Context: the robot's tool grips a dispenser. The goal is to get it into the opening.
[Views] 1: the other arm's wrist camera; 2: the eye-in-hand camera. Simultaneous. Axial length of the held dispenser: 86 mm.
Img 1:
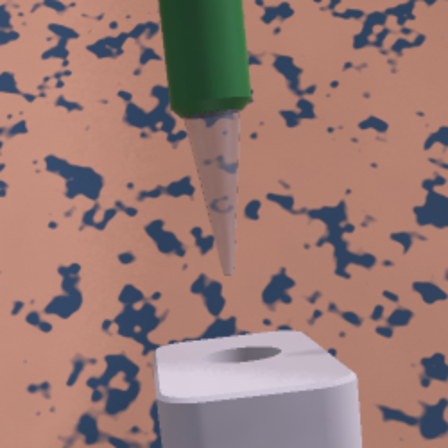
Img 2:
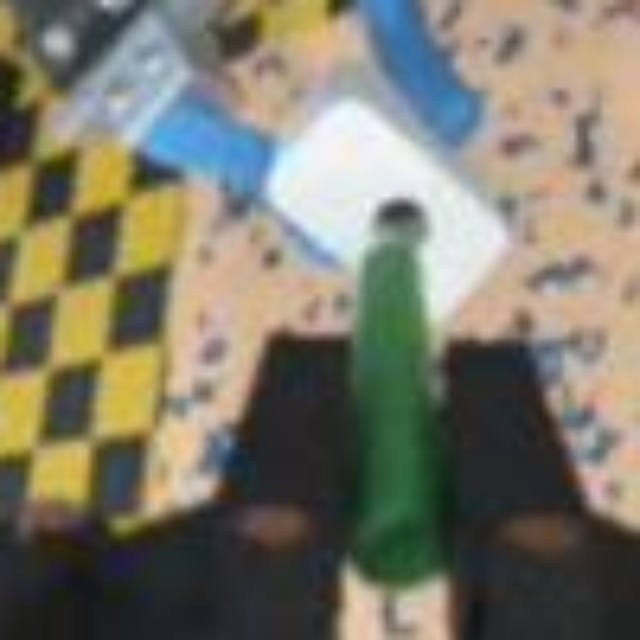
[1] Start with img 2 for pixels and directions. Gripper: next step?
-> Shift the dispenser 0.15 cm right and 0.25 cm away from the camera. Then guide it straight in.
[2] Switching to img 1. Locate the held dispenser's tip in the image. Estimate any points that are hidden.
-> (228, 274)
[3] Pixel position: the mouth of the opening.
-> (241, 354)
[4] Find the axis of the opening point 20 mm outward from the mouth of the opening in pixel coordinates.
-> (222, 168)
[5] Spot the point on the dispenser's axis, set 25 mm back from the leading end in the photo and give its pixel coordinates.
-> (202, 23)
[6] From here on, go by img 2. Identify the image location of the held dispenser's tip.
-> (389, 229)
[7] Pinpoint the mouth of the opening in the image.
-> (400, 226)
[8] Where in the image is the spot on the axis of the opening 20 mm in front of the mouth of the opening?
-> (402, 275)
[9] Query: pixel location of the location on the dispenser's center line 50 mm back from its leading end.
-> (393, 379)
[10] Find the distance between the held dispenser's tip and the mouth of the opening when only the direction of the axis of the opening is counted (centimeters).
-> 0.91 cm
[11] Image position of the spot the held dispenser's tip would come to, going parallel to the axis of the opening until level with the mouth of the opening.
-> (388, 209)
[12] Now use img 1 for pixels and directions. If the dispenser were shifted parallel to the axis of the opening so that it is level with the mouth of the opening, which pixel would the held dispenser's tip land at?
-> (237, 360)
